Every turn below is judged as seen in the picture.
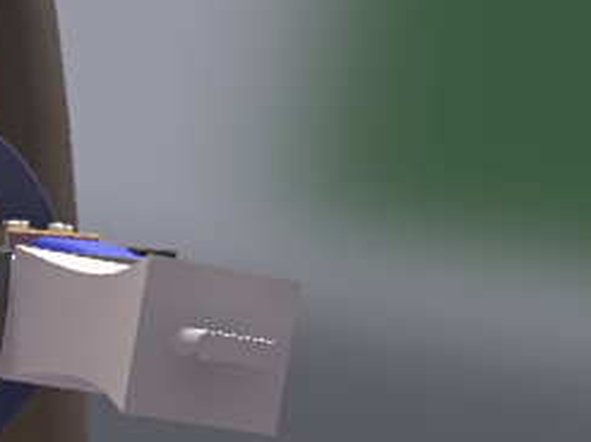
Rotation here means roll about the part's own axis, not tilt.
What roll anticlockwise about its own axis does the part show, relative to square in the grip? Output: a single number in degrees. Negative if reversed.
-6

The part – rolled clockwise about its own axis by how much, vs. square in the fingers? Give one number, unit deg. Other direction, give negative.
6
